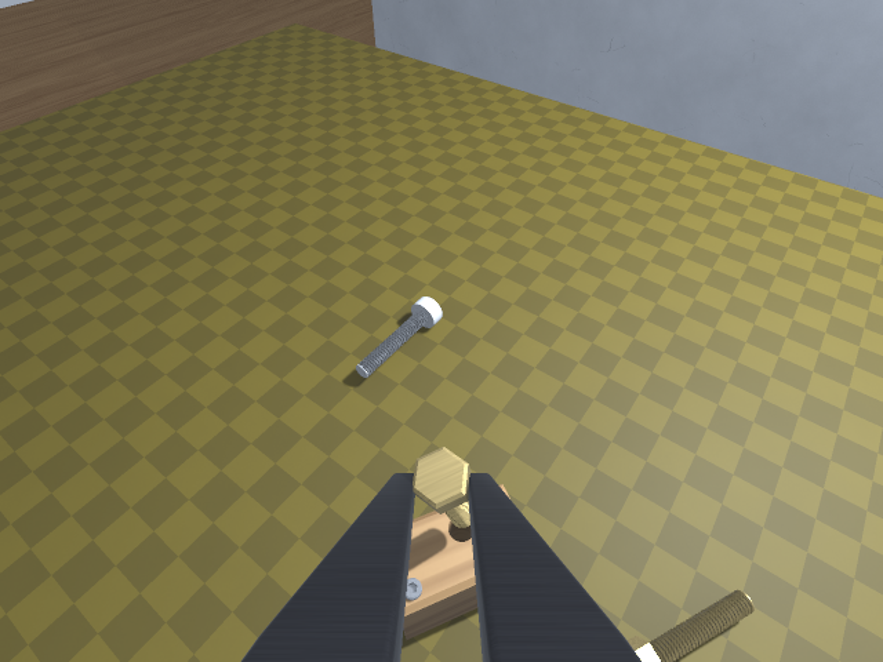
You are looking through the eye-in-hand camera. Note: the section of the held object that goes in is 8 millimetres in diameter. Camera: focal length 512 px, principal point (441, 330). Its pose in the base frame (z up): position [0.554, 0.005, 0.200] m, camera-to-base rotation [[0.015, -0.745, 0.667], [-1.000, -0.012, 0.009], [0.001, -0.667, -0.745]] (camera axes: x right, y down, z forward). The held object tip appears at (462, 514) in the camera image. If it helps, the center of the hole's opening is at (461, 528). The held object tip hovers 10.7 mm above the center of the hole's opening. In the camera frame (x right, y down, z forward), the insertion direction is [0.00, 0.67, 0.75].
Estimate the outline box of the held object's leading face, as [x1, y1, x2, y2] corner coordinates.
[450, 502, 474, 527]
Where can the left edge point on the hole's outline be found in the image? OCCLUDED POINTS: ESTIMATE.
(448, 526)
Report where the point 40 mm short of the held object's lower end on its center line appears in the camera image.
(444, 484)
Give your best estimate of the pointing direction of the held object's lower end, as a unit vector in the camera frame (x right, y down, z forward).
[0.15, 0.49, 0.86]
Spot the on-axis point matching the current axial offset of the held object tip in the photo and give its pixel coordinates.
(462, 515)
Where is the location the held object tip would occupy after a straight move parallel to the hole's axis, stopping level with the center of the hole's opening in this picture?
(461, 527)
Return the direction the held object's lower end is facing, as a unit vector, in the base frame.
[0.21, -0.14, -0.97]
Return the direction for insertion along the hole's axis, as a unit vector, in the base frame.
[0.00, 0.00, -1.00]
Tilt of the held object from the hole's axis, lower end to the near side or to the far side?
far side
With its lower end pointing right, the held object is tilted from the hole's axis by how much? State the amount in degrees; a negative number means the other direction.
7
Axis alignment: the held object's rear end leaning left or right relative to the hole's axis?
left
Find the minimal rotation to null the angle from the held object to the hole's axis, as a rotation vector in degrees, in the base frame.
[8, 12, 0]
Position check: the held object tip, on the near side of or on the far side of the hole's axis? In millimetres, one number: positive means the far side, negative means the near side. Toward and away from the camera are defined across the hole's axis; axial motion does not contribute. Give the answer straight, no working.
0
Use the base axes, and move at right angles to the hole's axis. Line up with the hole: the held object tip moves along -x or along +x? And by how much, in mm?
0 mm
